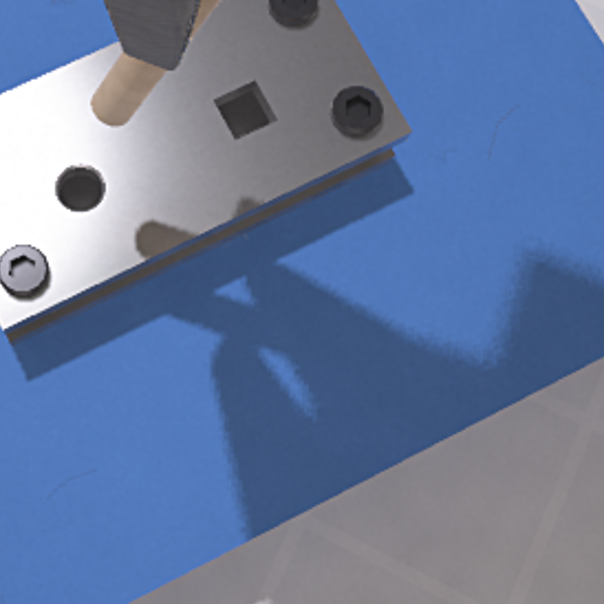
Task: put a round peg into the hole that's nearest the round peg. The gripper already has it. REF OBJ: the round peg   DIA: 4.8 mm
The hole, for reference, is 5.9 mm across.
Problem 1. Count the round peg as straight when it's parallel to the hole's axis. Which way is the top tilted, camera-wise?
Away from the camera.
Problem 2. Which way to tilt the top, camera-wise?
Toward the camera.
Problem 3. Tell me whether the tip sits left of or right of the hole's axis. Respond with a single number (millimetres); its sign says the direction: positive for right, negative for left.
4
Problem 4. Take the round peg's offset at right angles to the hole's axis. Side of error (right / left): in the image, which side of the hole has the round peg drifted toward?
Right
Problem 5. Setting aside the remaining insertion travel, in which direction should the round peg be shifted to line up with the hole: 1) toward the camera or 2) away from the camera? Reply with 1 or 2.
1
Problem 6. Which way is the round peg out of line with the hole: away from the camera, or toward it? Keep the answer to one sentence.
It is out of line away from the camera.
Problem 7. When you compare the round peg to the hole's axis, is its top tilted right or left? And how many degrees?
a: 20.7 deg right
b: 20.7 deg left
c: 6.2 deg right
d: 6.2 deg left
a
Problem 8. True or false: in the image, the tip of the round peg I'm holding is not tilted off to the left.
False
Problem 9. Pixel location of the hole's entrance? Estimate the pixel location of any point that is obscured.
(80, 188)
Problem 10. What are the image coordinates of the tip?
(111, 106)
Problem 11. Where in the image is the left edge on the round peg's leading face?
(90, 104)
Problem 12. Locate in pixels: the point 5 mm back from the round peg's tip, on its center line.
(127, 84)
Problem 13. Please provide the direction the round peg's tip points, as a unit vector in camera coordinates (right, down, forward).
[-0.35, 0.36, 0.86]
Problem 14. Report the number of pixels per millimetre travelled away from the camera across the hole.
7.4
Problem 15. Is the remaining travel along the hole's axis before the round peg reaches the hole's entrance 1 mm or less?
no
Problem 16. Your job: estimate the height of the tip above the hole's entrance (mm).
24 mm
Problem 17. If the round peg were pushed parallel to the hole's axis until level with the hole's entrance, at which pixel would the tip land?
(112, 175)
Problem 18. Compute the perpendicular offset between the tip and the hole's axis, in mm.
4 mm
